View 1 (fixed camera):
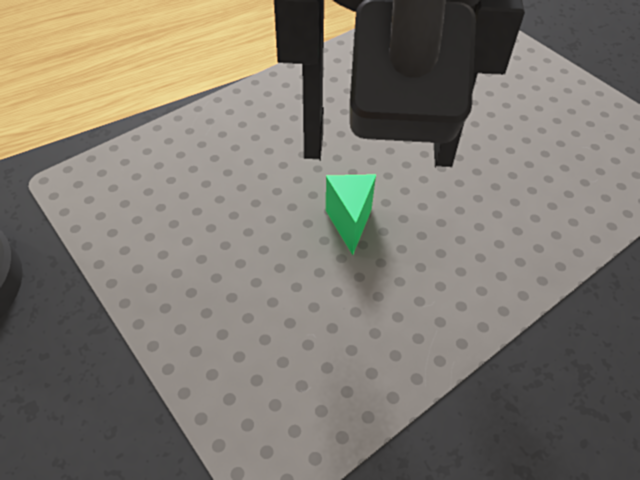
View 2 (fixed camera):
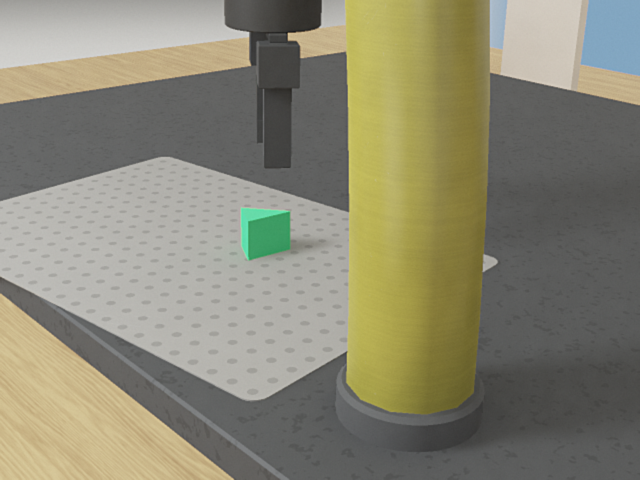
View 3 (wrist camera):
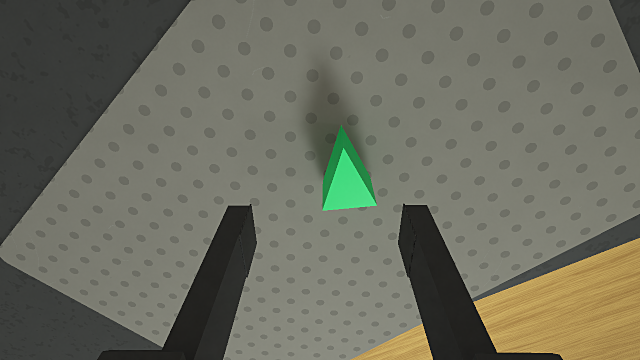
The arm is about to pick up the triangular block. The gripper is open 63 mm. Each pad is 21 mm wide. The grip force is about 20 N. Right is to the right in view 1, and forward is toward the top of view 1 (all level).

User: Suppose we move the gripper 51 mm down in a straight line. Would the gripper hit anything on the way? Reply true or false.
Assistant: false
